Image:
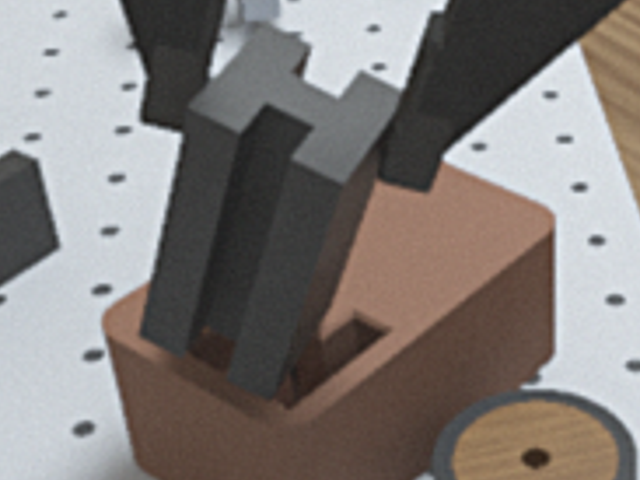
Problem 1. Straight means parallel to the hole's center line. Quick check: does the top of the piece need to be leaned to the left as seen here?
Yes.

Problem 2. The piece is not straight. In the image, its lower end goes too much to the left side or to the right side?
left

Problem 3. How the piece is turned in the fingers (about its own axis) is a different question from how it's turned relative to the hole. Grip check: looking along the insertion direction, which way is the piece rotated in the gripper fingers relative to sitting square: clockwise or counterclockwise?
Clockwise

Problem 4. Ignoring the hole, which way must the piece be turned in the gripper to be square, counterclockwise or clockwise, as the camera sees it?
It must be turned counterclockwise in the gripper.

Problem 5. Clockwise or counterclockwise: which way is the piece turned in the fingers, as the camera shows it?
clockwise

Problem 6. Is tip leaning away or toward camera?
away

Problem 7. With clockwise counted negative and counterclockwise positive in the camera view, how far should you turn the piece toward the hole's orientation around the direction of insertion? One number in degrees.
-20°

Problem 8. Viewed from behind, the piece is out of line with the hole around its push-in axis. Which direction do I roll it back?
Clockwise

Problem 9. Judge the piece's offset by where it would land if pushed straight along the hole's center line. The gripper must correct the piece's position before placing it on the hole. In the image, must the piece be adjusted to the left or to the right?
To the right
